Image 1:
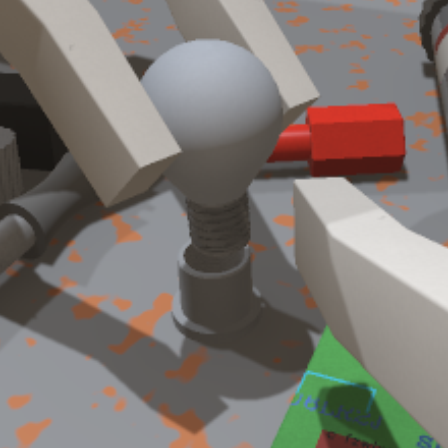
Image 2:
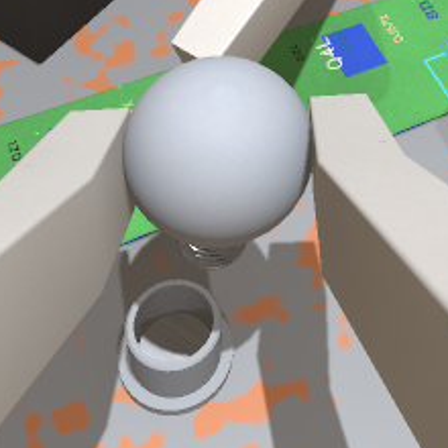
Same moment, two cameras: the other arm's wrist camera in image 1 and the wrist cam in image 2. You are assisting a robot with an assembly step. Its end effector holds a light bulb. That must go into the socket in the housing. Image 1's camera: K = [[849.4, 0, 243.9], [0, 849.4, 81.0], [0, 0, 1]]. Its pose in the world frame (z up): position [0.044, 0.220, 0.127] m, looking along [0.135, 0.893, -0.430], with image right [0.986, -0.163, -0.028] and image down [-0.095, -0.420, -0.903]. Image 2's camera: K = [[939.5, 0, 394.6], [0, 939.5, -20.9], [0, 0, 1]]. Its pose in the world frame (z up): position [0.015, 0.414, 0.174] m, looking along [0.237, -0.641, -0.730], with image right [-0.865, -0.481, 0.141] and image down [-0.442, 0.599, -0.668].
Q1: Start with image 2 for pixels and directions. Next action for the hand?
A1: Tilt the light bulb's back end 2.3° left, pivoting on its lower end. Shift the light bulb 6.6 mm left and 8.7 mm to the near side. Then slide it straight in.
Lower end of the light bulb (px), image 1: (220, 238)
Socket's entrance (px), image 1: (214, 253)
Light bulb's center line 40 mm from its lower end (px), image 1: (201, 51)
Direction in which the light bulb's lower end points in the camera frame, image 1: [0.07, 0.89, 0.44]
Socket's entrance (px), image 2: (173, 322)
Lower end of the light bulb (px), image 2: (211, 237)
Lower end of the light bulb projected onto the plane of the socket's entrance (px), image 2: (212, 268)
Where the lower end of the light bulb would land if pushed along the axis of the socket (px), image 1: (223, 286)
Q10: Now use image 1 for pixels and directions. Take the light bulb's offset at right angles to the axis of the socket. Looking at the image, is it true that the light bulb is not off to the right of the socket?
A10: No
